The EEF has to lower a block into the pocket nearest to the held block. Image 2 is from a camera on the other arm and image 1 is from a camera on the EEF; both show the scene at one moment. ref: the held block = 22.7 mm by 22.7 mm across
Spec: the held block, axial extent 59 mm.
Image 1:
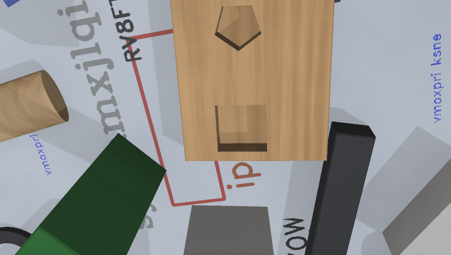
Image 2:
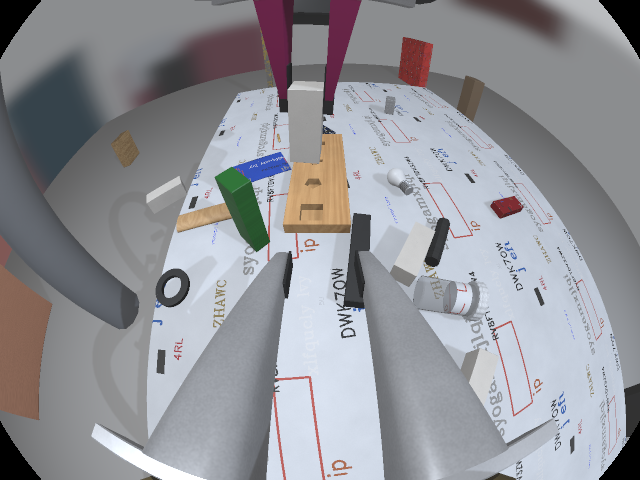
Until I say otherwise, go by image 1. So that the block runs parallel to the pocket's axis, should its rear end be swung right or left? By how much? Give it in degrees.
4.1° left

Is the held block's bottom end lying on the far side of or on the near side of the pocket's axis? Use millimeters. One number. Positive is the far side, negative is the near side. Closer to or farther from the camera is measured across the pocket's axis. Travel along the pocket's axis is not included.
+5.5
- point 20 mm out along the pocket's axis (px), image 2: (310, 197)
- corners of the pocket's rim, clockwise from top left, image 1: (214, 105), (266, 104), (266, 151), (217, 151)
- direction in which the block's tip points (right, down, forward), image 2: [-0.04, 0.58, 0.81]
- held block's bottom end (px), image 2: (306, 155)
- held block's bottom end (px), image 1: (229, 236)
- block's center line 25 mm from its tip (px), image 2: (306, 128)
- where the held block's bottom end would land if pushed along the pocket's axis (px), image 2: (311, 215)
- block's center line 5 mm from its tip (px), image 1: (228, 246)

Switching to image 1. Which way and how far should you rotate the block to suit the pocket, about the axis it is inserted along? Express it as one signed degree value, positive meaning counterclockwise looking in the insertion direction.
+3.5°

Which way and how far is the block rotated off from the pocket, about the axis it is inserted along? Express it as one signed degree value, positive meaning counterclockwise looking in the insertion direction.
-3.5°
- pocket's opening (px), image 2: (311, 211)
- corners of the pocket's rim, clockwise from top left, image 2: (301, 203), (322, 203), (322, 220), (299, 220)
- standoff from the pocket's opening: 73.7 mm
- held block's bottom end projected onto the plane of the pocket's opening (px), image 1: (241, 139)
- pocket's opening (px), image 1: (241, 128)
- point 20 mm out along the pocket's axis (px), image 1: (238, 146)

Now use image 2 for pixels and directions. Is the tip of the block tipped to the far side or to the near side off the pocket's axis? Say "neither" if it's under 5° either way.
neither
